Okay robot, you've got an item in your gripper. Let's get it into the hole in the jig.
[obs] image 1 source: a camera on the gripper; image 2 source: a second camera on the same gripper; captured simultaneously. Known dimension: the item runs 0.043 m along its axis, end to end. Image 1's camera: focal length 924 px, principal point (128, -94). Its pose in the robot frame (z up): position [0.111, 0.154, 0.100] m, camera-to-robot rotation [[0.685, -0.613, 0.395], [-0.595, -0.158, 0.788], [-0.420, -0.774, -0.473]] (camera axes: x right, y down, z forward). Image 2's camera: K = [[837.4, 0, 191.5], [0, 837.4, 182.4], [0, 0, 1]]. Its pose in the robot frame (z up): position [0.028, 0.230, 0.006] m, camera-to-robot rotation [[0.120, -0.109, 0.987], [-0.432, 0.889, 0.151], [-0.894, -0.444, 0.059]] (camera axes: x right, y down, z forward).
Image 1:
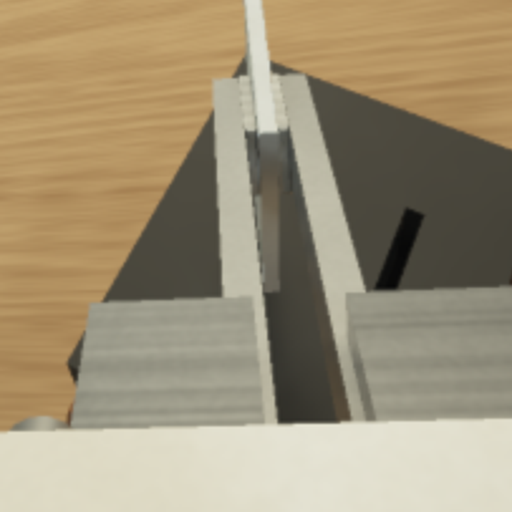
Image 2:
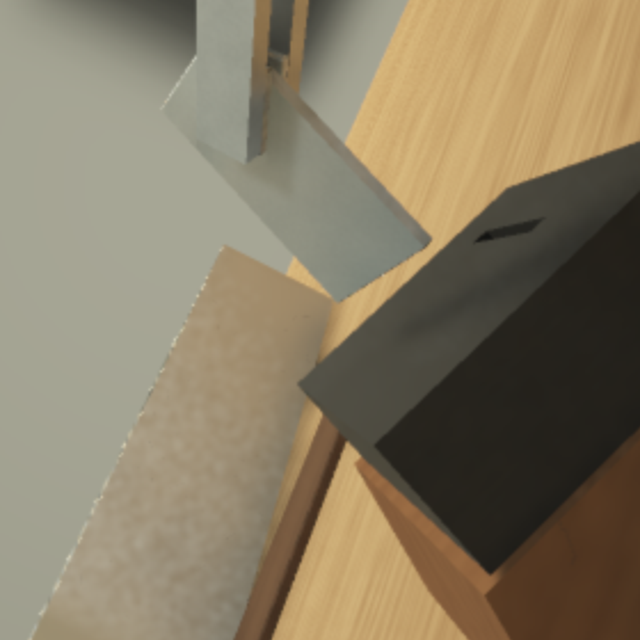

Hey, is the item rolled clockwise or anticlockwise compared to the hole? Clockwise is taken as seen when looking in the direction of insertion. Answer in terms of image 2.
Anticlockwise
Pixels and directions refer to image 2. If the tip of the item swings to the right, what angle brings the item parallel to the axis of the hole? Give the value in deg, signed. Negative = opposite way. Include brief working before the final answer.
Tip at (382, 274)
30 mm back along its center line: (247, 127)
If it were straight, that would be at (247, 127)
The difference has a component of 0.0 px to the right
At about 6.54 px/mm, that's 0.0 / 6.54 = 0.0 mm
Its tail end leans asin(0.0 / 30) = 0° that way
So: 0
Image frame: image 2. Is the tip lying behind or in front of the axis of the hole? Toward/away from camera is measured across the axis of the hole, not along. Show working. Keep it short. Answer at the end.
Image 2: tip at (382, 274), hole at (506, 231)
Image 1: tip at (264, 219), hole at (391, 274)
Let g be the gap along the axis, d the offset away from image 2's camera, and s the offset to the right in image 2
s ≈ -18.0 mm
In image 2 it looks 6.7 mm out along the axis: 0.98 g + 0.18 d + 0.01 s = 6.7
In image 1 it looks 2.7 mm out along the axis: 0.44 g + 0.82 d - 0.37 s = 2.7
Solving: g = 8.8 mm, d = -9.5 mm
So: In front
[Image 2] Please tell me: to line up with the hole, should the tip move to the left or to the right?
Right
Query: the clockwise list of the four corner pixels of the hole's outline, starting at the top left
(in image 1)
(405, 206), (424, 214), (375, 349), (354, 339)
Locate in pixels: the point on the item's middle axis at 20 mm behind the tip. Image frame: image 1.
(262, 151)
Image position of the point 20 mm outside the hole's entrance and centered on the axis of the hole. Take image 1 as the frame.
(402, 211)
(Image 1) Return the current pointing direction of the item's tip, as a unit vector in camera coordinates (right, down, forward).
[0.11, 0.73, 0.68]
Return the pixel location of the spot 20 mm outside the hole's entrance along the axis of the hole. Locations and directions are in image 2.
(417, 137)
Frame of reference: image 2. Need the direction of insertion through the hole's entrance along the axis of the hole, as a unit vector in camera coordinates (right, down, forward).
[0.67, 0.74, -0.10]
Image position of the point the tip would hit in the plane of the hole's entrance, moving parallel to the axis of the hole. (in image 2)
(423, 317)
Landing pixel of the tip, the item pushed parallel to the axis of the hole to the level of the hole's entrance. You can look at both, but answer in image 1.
(264, 245)
